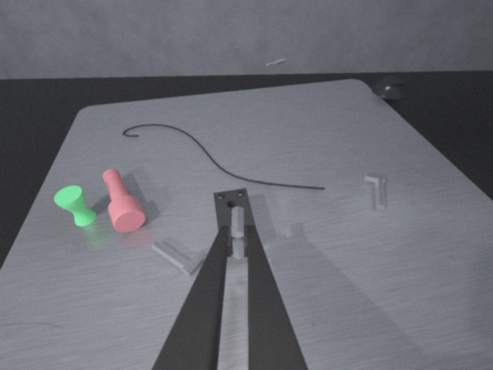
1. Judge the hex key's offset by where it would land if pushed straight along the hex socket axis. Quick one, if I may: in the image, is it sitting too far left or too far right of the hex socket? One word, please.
right
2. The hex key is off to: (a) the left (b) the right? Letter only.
b
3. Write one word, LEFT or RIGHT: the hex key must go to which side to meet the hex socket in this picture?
LEFT
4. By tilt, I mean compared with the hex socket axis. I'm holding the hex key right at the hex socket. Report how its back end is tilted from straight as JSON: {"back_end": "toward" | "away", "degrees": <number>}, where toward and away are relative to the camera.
{"back_end": "toward", "degrees": 5}
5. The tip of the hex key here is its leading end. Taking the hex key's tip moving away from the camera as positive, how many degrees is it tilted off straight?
5°
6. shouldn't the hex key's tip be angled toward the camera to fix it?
yes
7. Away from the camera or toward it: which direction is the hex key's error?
Toward the camera.
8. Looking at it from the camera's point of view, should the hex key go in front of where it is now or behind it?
behind
